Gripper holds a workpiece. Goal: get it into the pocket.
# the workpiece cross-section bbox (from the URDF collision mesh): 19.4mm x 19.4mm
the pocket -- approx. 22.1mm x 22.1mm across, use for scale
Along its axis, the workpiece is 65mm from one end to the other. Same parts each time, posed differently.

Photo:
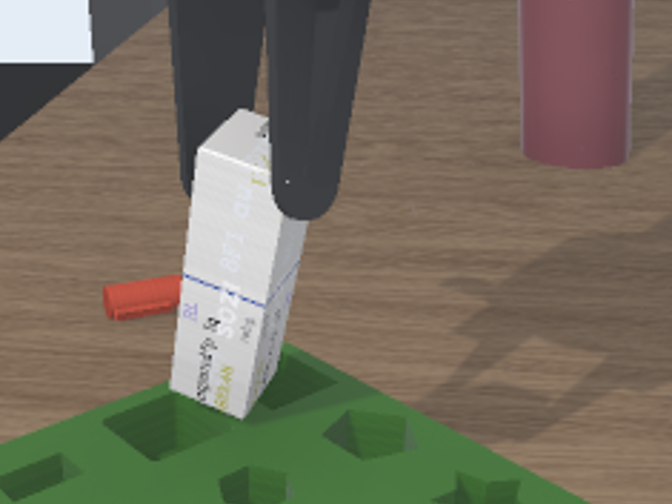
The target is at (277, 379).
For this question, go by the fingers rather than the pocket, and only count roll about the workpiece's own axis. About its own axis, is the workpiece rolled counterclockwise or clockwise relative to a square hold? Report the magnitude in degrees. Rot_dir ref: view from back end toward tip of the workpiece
counterclockwise, 27 degrees
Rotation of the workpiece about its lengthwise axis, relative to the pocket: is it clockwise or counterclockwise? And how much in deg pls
counterclockwise, 27 degrees
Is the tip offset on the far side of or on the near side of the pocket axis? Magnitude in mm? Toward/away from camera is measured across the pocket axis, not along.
near side, 12 mm

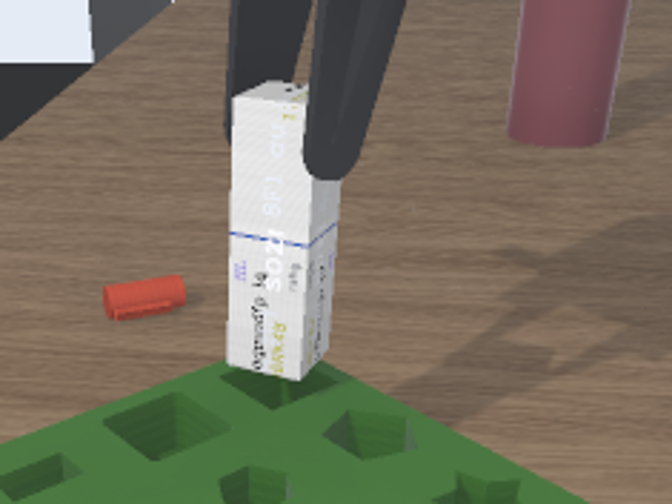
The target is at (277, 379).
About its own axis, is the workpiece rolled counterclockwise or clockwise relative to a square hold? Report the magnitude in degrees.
counterclockwise, 26 degrees
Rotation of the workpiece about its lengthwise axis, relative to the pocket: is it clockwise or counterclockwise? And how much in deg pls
counterclockwise, 26 degrees
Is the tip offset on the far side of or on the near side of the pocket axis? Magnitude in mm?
0 mm

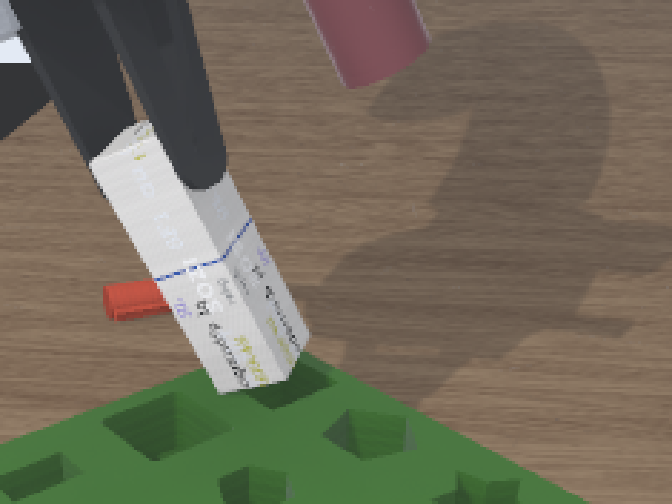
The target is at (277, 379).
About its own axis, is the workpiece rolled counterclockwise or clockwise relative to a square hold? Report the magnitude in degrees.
counterclockwise, 13 degrees
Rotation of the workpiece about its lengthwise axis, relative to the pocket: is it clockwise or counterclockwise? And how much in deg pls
counterclockwise, 29 degrees
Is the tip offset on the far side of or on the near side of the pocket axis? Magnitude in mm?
near side, 3 mm
